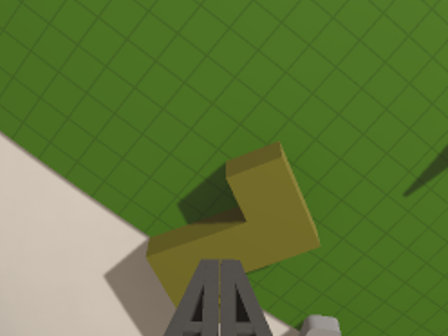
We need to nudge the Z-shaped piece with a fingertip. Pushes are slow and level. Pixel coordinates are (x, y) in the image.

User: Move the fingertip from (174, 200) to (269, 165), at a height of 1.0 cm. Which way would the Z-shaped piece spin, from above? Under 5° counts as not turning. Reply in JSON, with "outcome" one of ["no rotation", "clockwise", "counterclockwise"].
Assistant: {"outcome": "clockwise"}
